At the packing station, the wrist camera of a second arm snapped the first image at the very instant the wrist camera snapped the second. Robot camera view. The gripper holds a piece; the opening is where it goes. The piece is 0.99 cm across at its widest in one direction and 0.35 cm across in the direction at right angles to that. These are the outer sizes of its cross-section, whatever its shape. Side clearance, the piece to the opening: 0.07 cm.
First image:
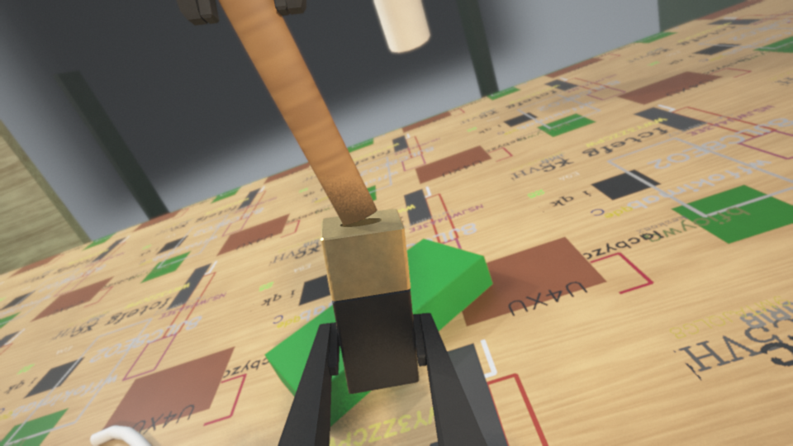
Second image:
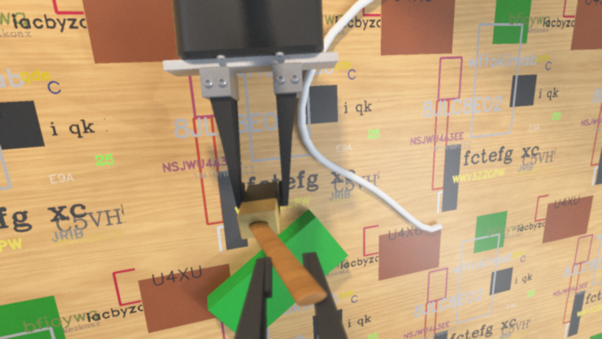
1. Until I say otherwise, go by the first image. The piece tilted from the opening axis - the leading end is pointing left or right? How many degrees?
Right, 17 degrees
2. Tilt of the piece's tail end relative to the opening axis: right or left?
Left
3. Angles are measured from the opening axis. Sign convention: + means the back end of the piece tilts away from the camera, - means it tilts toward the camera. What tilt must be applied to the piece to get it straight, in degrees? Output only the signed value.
+7
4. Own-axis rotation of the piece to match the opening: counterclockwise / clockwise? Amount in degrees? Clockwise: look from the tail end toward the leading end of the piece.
Counterclockwise, 2 degrees
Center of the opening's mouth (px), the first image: (361, 222)
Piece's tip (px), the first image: (360, 217)
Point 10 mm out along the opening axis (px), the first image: (356, 186)
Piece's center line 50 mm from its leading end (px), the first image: (258, 22)
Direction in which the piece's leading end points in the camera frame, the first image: [0.37, 0.78, 0.50]
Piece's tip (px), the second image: (258, 225)
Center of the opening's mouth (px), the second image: (258, 225)
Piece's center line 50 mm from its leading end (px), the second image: (283, 259)
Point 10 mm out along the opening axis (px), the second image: (256, 233)
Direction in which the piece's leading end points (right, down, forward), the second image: [-0.32, -0.12, 0.94]
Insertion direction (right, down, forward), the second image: [-0.04, -0.29, 0.96]
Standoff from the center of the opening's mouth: 1.6 mm
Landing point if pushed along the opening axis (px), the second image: (258, 224)
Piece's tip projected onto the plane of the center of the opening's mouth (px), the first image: (361, 223)
